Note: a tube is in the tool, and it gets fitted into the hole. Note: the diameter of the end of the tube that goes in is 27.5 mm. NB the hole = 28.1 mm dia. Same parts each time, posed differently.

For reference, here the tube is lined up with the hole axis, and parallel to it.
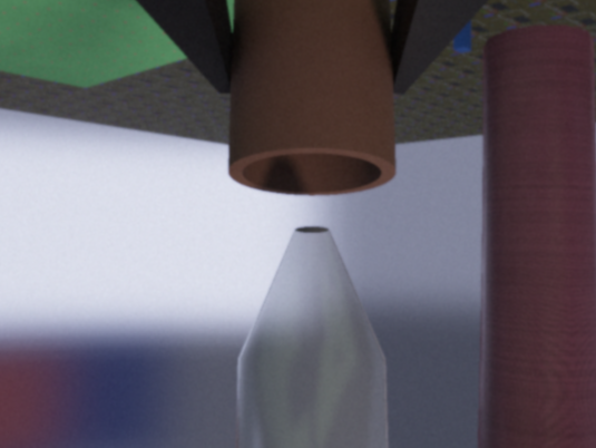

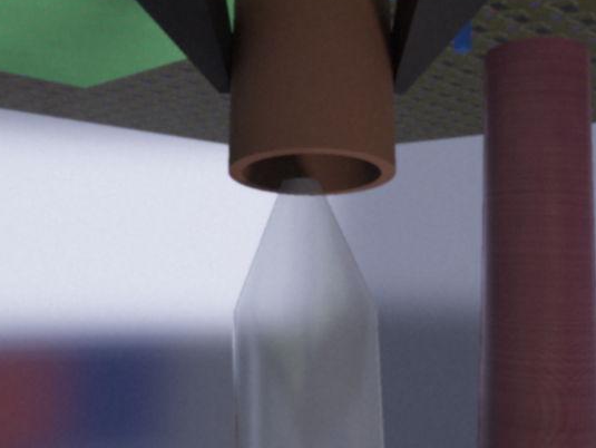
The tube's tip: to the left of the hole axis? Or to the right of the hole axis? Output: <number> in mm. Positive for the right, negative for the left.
-2.3
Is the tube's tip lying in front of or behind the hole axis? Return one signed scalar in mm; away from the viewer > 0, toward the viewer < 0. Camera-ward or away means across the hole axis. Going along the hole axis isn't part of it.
-2.5
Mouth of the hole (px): (311, 174)

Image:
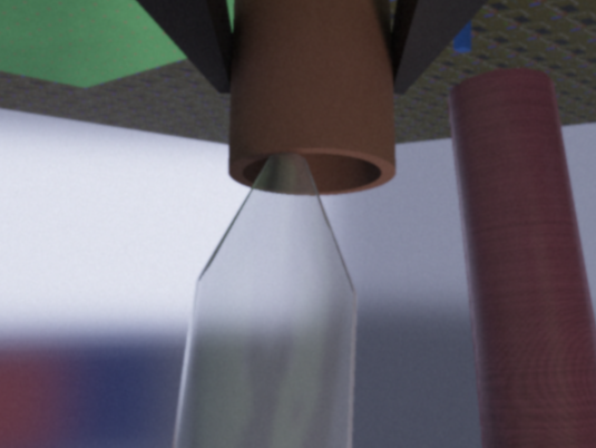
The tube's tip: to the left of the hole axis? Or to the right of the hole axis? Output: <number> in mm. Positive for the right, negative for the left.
-4.7
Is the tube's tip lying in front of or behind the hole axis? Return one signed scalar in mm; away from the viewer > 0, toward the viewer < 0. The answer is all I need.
-11.6
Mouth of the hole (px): (311, 174)

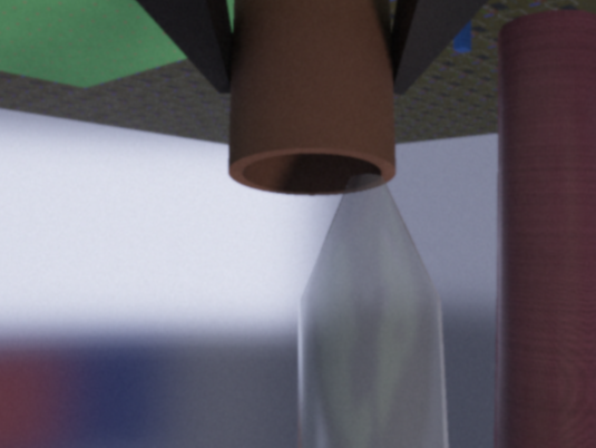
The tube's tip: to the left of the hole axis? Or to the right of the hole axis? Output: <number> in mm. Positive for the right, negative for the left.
11.1
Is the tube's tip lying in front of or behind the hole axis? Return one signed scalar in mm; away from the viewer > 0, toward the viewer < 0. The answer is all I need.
2.8
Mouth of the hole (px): (311, 174)

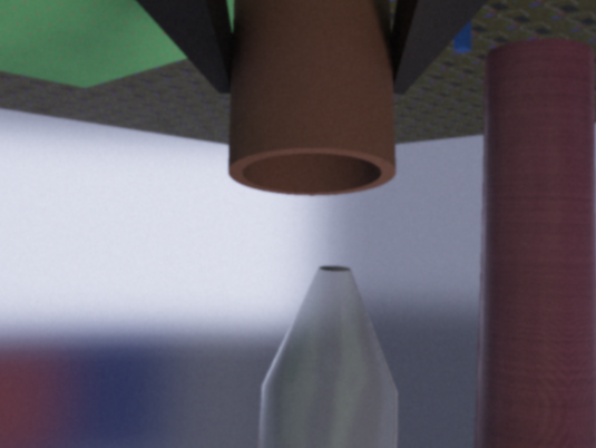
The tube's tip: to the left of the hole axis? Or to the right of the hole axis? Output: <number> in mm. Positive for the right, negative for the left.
4.6
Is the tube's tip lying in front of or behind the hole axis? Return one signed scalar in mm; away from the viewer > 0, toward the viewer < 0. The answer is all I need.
13.8
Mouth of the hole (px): (311, 174)

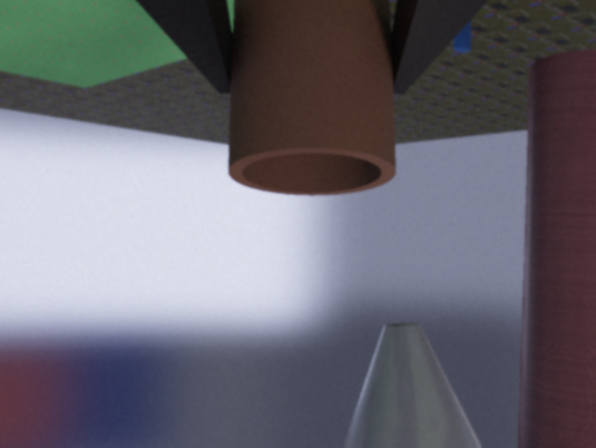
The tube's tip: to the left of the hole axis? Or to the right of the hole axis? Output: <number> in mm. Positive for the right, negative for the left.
17.3
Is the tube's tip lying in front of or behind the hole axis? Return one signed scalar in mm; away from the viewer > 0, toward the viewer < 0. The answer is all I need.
5.0
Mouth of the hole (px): (311, 174)

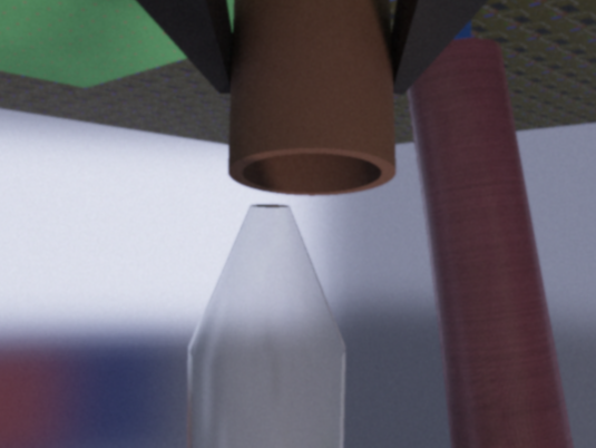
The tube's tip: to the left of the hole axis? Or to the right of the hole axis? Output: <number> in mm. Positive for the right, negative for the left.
-7.8
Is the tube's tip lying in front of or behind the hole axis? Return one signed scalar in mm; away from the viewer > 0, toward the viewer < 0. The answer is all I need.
-16.3
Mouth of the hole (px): (311, 174)

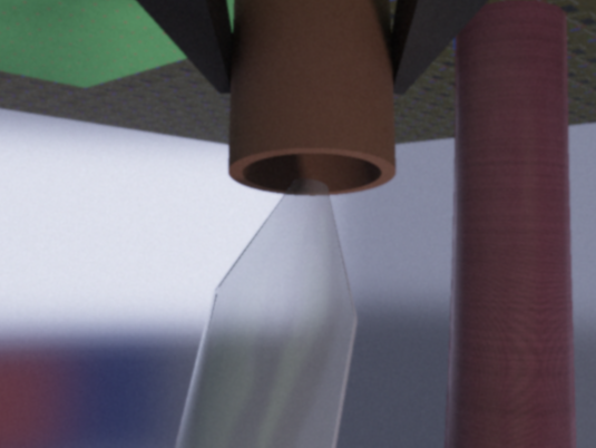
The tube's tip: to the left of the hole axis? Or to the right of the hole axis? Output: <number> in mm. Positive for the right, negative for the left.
-0.2
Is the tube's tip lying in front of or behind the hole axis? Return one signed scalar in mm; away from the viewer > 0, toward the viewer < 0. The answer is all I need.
-0.1
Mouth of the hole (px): (311, 174)
